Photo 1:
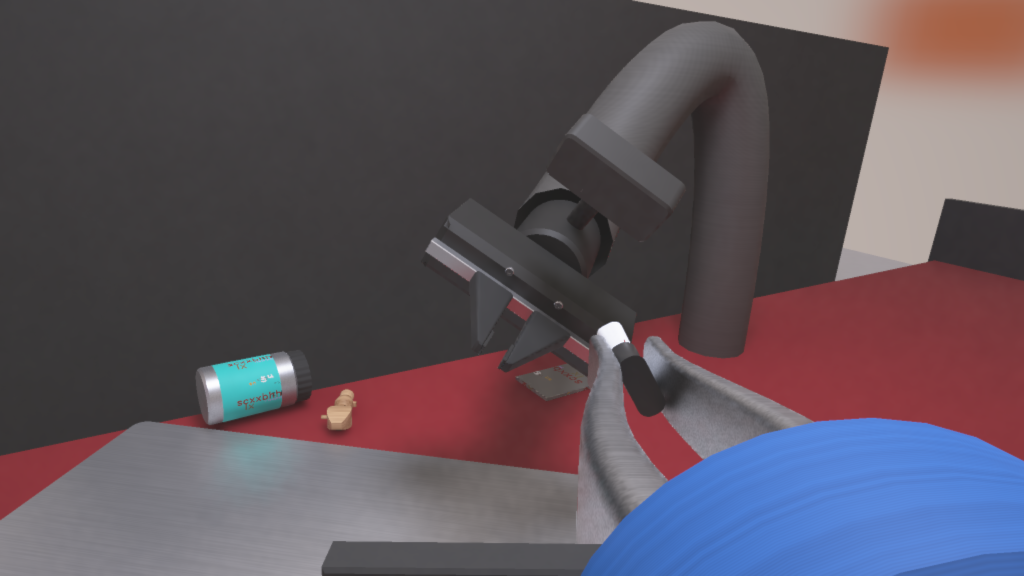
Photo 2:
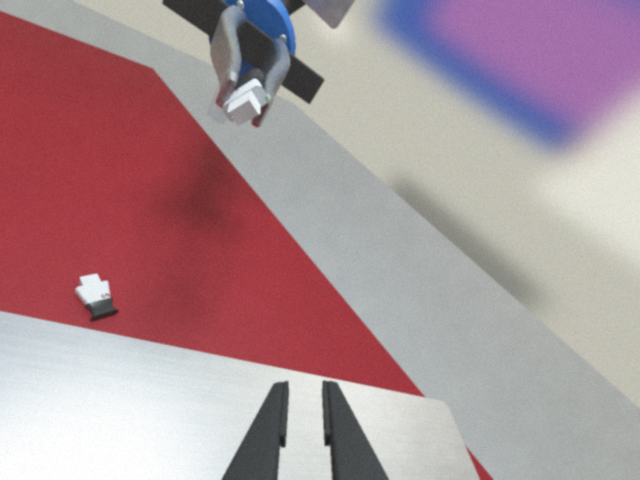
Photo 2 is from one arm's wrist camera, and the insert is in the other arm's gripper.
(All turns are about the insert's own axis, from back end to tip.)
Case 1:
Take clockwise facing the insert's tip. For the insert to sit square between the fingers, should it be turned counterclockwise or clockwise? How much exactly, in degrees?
29.3° counterclockwise
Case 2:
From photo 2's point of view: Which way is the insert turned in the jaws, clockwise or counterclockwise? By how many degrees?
29.3° clockwise
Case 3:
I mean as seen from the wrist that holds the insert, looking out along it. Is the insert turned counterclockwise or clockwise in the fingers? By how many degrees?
29.3° counterclockwise
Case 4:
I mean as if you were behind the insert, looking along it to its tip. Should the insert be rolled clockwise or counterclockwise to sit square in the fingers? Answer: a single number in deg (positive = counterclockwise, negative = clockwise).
-29.3
